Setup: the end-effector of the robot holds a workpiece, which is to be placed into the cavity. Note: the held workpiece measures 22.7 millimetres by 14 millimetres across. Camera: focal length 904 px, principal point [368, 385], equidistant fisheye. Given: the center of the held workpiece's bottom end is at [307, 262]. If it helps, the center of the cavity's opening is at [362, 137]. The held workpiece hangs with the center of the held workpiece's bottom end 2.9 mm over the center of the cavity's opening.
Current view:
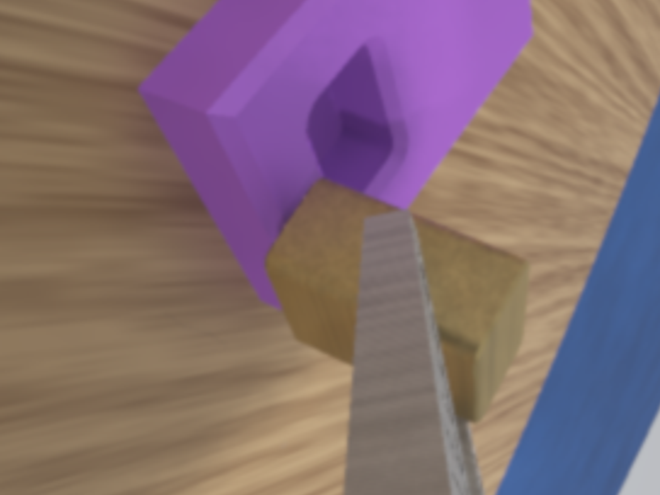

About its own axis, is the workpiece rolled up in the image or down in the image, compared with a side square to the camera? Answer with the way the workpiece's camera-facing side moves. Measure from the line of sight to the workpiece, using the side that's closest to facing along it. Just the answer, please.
up

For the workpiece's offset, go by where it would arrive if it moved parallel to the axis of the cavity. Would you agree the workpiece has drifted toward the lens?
Yes

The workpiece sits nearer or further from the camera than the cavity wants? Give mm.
Nearer, 5.7 mm.

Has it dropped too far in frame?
Yes

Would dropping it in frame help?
No

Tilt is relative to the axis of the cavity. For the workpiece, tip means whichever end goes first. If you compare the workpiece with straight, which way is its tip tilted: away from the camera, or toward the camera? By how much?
Toward the camera, 6.2 degrees

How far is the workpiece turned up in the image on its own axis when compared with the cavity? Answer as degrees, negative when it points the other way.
0.0

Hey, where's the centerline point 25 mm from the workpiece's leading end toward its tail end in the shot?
[485, 340]

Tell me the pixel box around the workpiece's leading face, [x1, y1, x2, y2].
[261, 174, 344, 340]

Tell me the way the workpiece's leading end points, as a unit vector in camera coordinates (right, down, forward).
[-0.87, -0.41, 0.27]

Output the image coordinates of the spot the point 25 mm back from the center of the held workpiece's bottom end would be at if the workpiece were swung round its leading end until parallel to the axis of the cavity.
[478, 343]

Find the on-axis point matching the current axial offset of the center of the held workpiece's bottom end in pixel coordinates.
[380, 144]
